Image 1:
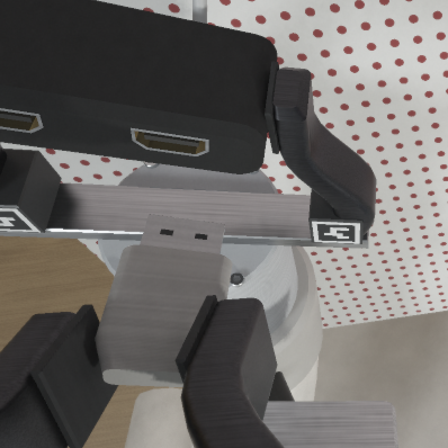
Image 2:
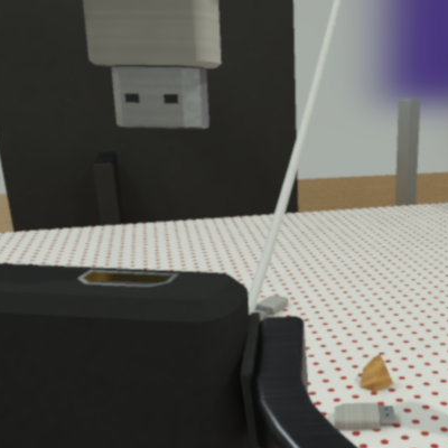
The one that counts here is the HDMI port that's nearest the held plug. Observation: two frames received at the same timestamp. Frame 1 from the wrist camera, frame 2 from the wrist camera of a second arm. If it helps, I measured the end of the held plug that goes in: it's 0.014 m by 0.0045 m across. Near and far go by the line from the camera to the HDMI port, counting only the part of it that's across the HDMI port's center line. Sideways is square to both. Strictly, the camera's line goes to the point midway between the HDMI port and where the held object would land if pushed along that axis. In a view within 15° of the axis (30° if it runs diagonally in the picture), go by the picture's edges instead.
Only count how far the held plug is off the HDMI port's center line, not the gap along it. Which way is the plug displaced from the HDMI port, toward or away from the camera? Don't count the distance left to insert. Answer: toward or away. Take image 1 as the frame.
toward
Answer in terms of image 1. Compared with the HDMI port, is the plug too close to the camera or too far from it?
Too close
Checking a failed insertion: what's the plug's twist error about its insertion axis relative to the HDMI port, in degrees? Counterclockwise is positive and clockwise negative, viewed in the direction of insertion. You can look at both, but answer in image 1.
-3°
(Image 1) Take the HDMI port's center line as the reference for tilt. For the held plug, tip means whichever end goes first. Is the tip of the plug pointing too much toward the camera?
No
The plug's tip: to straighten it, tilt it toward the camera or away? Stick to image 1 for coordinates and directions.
Toward, by 4°.
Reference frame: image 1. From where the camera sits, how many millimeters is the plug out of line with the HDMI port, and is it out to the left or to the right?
7 mm, to the right
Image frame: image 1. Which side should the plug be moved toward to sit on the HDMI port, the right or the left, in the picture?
left
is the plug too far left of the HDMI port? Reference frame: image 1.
no
